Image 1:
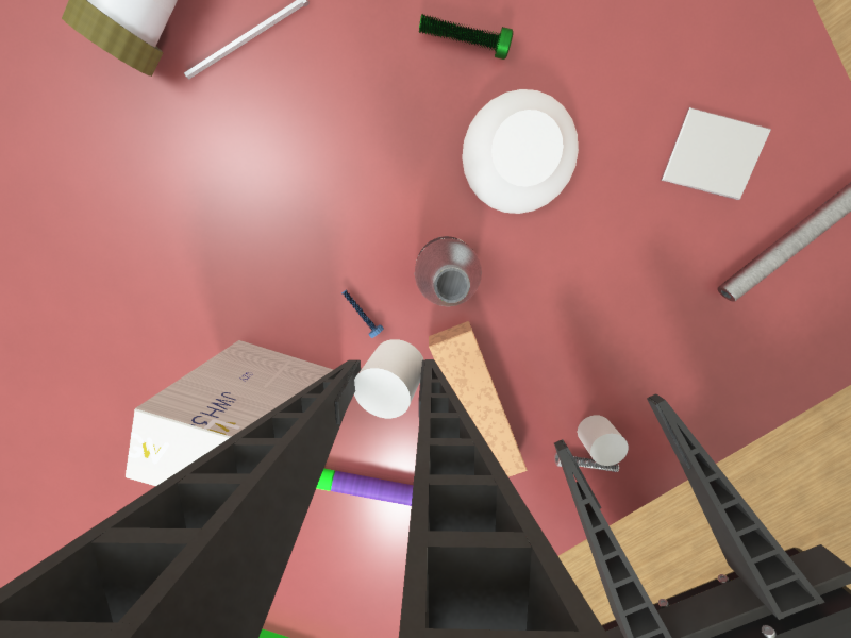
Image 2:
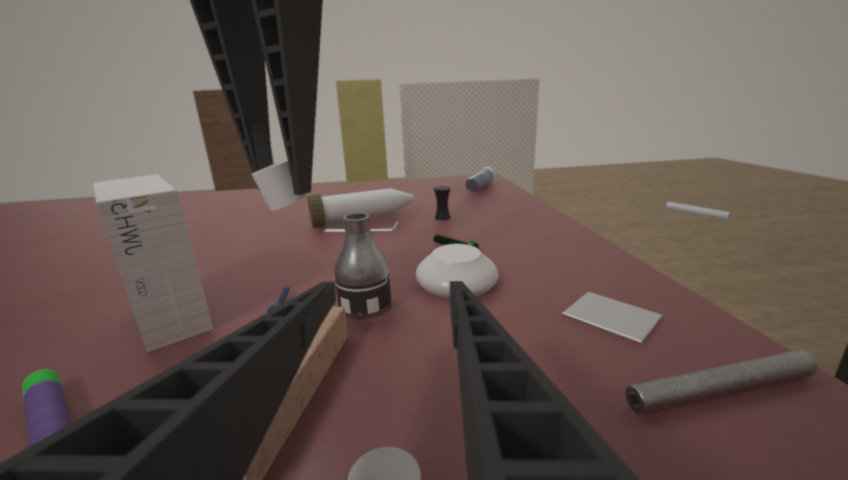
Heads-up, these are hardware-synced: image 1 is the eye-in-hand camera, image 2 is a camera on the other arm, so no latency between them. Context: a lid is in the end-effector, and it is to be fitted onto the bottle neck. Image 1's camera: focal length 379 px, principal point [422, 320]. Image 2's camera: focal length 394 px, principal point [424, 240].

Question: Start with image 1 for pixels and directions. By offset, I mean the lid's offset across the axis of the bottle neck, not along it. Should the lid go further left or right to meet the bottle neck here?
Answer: right
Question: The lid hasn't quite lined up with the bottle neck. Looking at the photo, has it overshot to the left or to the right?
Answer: It has overshot to the left.
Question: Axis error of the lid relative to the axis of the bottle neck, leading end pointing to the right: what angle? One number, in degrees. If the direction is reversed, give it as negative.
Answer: 13.6
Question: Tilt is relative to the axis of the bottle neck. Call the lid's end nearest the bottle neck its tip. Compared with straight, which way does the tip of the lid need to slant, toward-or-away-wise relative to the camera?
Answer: Away from the camera
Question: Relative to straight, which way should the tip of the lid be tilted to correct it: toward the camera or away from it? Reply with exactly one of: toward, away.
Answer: away
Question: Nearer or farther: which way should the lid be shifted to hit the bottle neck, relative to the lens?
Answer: Nearer
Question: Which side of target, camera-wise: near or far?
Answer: Far.
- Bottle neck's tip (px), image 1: [451, 285]
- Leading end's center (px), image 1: [399, 362]
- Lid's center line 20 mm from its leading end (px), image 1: [382, 391]
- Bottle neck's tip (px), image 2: [356, 216]
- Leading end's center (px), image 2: [289, 202]
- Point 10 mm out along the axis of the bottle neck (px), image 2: [354, 200]
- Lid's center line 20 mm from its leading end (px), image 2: [272, 169]
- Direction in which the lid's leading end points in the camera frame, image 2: [0.34, 0.87, 0.36]
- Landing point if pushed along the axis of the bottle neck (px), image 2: [293, 225]
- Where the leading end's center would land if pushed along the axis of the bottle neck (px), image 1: [401, 351]
